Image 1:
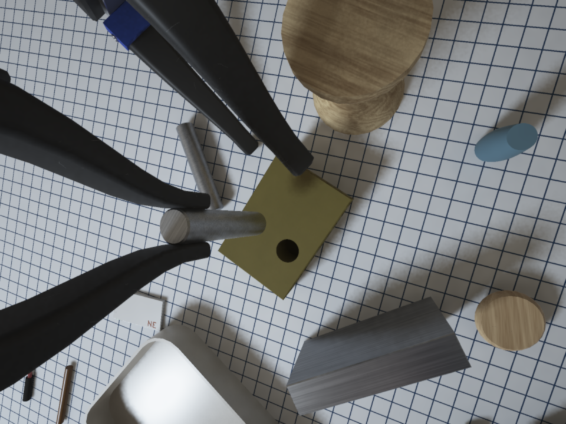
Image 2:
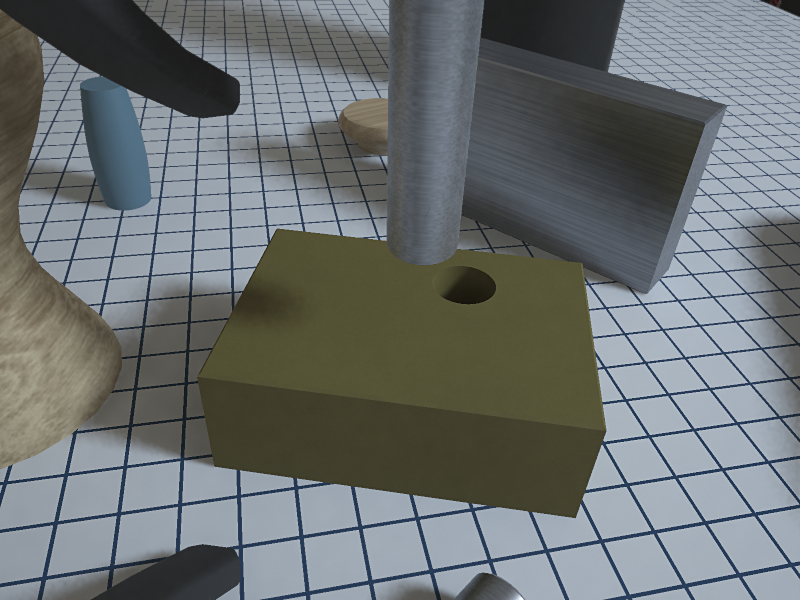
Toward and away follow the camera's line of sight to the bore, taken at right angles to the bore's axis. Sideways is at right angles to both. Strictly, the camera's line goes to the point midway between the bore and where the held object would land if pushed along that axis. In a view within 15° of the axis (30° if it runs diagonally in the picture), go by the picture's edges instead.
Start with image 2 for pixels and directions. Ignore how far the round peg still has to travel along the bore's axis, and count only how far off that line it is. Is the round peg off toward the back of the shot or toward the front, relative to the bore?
Toward the front
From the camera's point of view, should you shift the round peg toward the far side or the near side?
The far side
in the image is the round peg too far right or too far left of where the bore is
too far left
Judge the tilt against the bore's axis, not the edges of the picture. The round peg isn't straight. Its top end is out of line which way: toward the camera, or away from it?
toward
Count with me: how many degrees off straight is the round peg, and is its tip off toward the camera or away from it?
6.6 degrees, away from the camera.
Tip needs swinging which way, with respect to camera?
Toward the camera.
